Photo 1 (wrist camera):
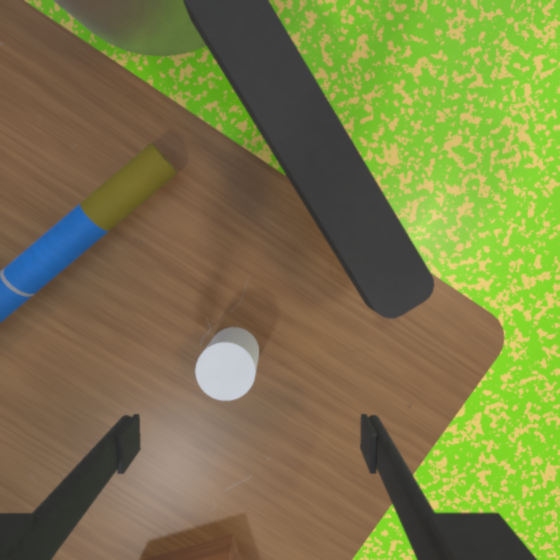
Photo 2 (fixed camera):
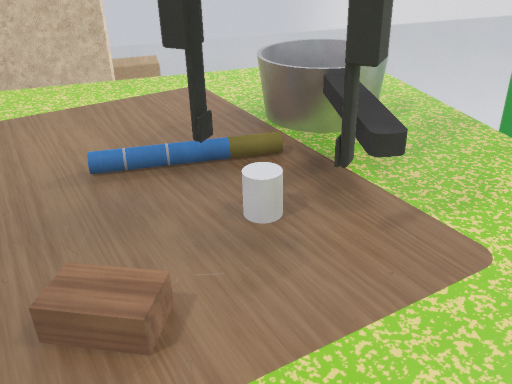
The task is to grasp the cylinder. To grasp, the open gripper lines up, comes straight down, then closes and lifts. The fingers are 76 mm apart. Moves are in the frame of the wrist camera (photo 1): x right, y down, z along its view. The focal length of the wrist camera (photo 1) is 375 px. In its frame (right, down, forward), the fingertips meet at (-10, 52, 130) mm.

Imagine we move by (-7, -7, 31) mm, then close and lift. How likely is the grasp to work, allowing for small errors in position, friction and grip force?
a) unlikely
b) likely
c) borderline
c

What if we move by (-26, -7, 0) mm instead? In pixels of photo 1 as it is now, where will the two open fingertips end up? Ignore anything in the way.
(66, 412) and (286, 412)

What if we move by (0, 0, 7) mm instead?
(147, 424) and (356, 423)
